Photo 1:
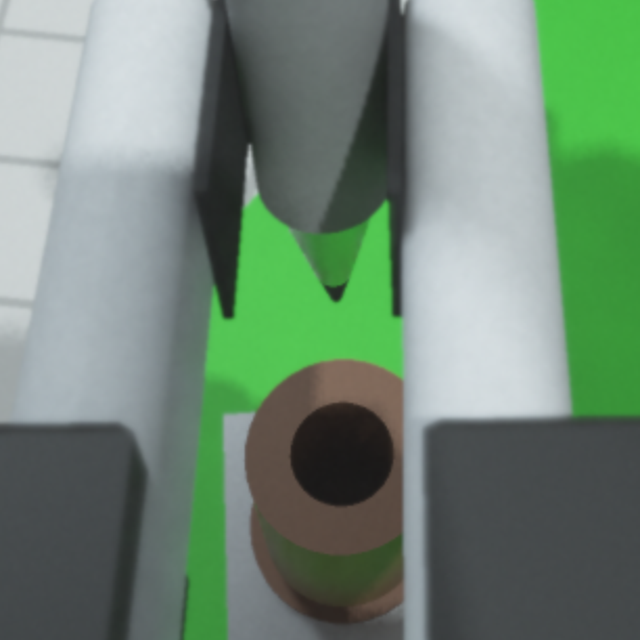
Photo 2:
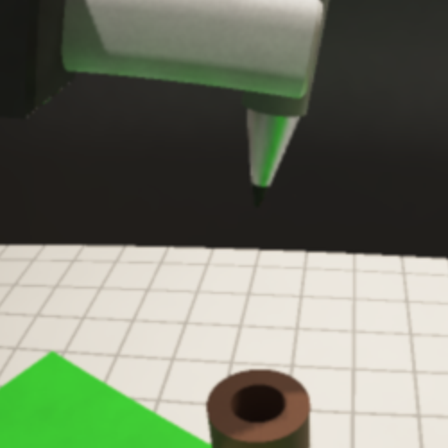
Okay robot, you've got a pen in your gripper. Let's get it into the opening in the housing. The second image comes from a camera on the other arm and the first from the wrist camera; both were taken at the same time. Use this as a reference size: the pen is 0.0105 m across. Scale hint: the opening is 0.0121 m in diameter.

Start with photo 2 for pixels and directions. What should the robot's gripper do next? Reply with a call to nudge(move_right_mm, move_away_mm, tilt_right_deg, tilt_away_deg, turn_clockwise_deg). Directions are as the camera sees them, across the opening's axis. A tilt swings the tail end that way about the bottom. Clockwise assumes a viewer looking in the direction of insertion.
nudge(-1.5, 0.1, -10, -2, 0)
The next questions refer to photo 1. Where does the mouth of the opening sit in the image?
(342, 453)
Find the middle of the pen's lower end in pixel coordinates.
(336, 297)
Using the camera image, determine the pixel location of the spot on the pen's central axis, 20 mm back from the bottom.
(323, 159)
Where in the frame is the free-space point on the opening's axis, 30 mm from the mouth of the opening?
(338, 374)
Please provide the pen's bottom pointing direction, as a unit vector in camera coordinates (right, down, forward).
[0.00, 0.64, 0.77]
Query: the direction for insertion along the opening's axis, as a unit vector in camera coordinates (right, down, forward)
[-0.04, 0.49, 0.87]
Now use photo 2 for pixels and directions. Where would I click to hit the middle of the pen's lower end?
(257, 205)
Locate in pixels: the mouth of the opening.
(258, 403)
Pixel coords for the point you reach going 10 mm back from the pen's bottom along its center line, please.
(266, 151)
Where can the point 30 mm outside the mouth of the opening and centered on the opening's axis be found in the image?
(252, 287)
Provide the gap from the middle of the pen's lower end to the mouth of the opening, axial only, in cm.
4.7
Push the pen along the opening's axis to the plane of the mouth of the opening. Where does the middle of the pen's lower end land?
(264, 403)
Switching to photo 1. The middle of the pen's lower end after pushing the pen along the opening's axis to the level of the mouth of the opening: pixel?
(342, 440)
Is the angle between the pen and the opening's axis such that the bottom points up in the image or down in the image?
down
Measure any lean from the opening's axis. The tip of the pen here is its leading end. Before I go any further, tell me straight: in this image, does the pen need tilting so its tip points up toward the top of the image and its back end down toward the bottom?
Yes
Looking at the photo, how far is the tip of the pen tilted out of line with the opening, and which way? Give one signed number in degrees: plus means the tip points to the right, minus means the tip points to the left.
2°
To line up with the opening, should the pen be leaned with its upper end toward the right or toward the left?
Its upper end should be leaned toward the right.
